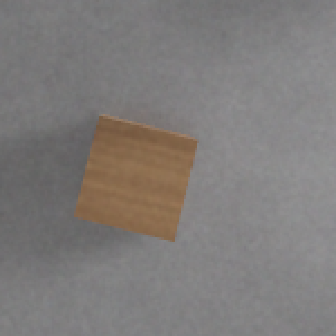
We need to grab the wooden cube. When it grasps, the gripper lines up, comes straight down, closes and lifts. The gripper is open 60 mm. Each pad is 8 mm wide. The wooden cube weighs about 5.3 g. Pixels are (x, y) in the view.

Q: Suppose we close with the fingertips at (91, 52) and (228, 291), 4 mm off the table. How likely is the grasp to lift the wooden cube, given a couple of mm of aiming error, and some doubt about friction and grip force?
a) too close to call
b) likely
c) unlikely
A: a
